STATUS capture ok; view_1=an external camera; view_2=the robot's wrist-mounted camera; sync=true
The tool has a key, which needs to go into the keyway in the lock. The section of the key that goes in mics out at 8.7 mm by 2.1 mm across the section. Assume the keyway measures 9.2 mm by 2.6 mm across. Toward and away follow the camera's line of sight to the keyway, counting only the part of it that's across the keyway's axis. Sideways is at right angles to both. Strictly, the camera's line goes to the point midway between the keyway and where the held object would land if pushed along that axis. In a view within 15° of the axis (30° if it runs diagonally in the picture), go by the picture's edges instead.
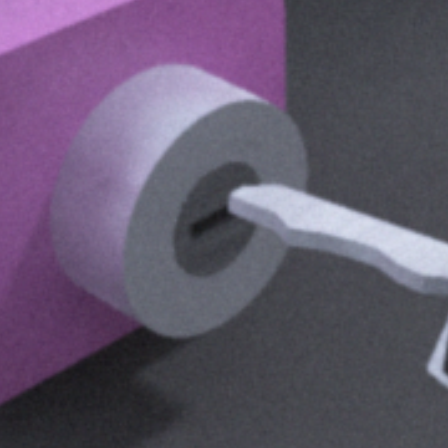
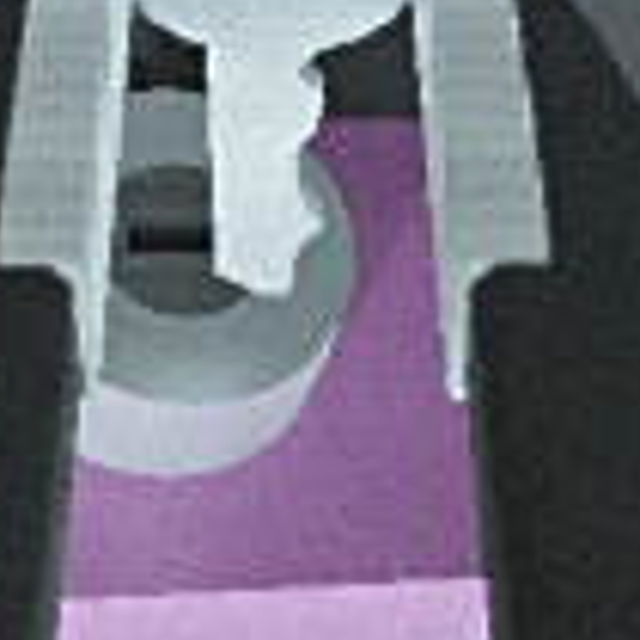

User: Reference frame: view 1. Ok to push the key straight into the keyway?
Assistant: Not yet. Swing the key's tail end 7° toward the bottom of the picture and 9° nearer to the camera, pivoting on its tip. Turn it 7° anticlockwise, as seen from its tail end. Shift the key 3.0 mm toward the bottom of the picture and 9.7 mm further from the camera. Then slide it straight in.
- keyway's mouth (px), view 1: x=218, y=219
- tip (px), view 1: x=235, y=198
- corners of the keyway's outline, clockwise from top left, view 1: x=189, y=224, x=246, y=195, x=246, y=213, x=190, y=243
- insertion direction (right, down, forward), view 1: [-0.73, -0.29, 0.62]
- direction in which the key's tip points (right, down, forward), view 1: [-0.85, -0.24, 0.48]
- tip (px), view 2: x=272, y=279
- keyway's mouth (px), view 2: x=181, y=239
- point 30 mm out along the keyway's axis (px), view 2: x=244, y=27
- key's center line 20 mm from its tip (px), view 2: x=272, y=139
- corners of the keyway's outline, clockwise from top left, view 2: x=126, y=226, x=232, y=224, x=236, y=252, x=128, y=253
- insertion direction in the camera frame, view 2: [-0.20, 0.65, 0.73]
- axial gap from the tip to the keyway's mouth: 8.5 mm
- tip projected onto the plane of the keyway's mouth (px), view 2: x=253, y=331
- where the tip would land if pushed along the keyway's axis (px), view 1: x=184, y=171
